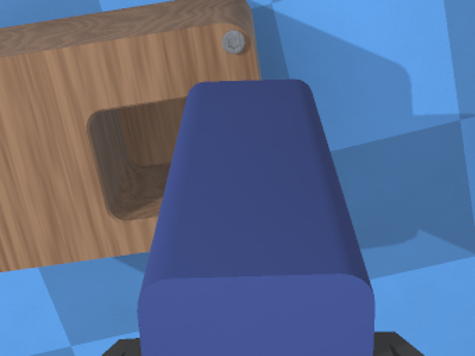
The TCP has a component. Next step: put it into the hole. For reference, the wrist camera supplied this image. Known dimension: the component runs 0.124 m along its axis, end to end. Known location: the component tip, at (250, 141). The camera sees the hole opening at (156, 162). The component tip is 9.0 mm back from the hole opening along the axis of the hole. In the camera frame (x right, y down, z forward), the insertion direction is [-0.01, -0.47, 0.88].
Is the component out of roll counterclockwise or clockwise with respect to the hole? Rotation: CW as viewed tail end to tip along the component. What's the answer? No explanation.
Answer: Clockwise
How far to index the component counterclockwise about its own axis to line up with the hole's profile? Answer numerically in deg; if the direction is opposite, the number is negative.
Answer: 7
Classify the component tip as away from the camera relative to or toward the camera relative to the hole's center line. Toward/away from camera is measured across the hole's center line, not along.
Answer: Toward
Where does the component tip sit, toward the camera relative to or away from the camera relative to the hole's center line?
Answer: Toward
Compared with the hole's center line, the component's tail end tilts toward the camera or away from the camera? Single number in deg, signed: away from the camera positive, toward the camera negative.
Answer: -1
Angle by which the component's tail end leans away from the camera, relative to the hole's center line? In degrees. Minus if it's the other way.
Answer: -1
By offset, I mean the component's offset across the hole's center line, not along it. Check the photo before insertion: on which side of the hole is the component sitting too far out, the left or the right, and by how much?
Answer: The right, 27.1 mm
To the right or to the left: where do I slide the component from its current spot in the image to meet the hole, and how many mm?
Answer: To the left, 27.1 mm
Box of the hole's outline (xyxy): [84, 96, 224, 224]
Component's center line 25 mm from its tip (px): (251, 170)
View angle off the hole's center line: 21 deg
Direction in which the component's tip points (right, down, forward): [0.00, -0.45, 0.89]
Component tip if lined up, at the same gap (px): (153, 173)
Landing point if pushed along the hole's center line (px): (250, 132)
